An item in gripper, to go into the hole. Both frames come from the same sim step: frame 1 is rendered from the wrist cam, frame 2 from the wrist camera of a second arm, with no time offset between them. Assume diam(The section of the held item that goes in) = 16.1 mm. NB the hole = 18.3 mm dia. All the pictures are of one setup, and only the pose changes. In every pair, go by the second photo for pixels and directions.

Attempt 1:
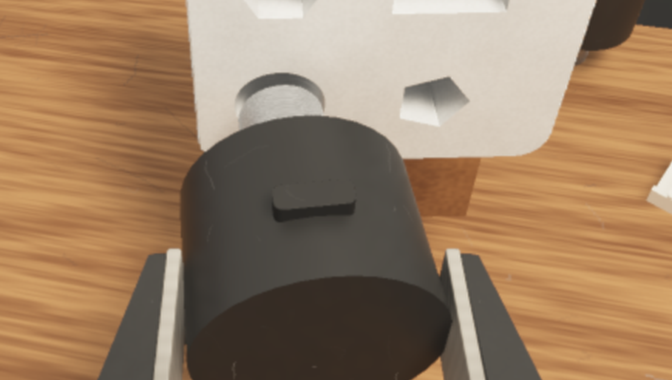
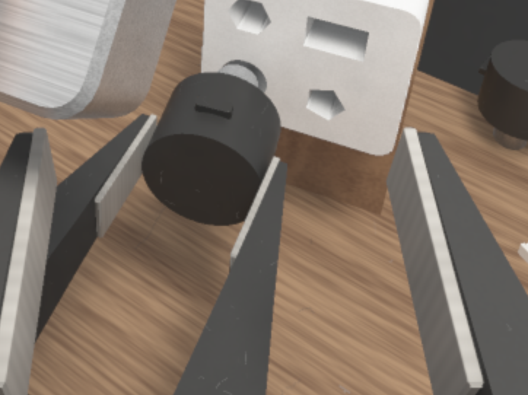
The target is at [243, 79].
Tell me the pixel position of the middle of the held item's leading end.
[237, 81]

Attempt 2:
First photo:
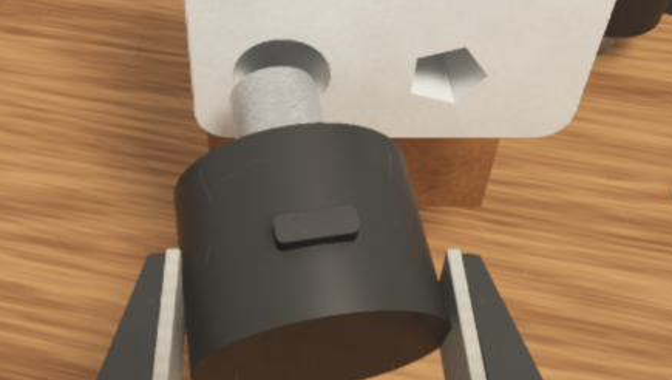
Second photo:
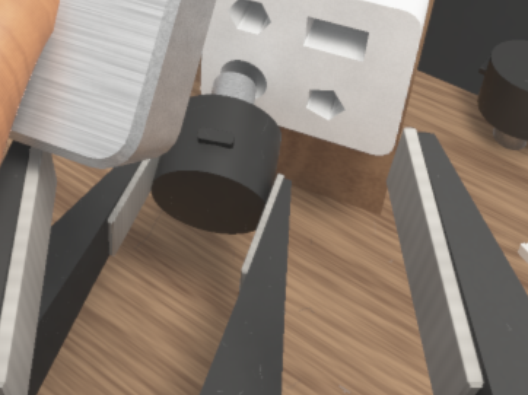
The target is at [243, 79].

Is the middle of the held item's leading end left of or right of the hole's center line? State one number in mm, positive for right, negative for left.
-1.7

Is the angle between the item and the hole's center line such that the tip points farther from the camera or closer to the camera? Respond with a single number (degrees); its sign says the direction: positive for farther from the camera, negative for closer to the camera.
-9

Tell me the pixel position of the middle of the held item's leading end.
[235, 85]

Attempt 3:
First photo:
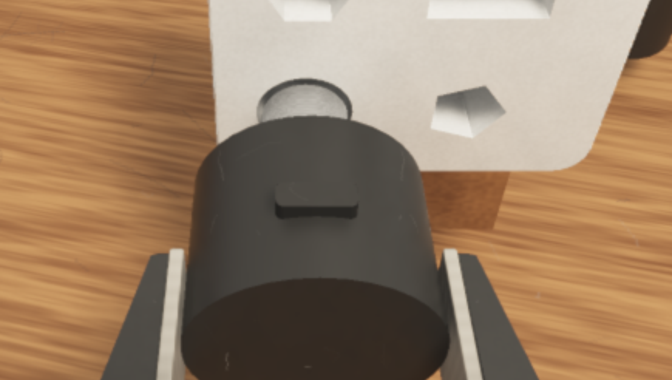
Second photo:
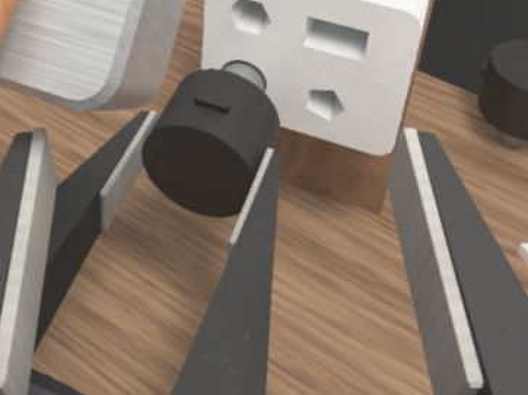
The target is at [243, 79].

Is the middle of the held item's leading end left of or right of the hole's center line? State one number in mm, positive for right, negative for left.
0.0

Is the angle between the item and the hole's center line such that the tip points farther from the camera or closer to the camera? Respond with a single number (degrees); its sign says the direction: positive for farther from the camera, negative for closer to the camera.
0

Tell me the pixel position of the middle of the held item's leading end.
[243, 80]

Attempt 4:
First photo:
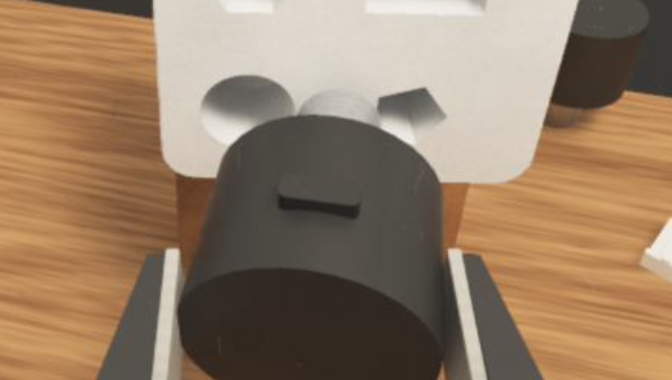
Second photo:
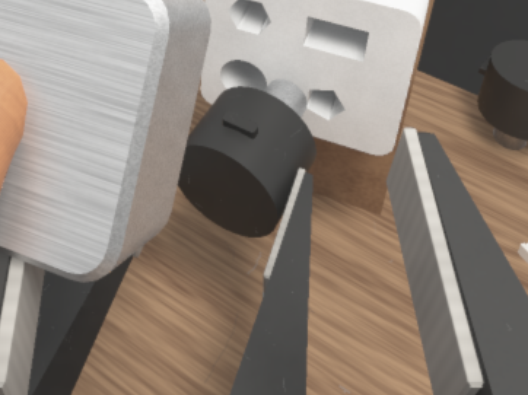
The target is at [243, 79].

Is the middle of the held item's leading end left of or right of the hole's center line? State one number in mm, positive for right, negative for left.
17.0

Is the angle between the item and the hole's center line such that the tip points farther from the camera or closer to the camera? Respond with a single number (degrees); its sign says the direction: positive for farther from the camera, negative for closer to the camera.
-8

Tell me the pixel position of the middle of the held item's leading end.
[287, 95]
